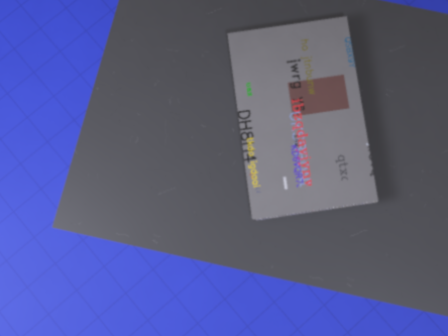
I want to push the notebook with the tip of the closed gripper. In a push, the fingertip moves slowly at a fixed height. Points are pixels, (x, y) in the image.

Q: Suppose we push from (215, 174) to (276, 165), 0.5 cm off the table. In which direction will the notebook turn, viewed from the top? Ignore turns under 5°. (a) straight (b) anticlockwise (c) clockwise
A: b
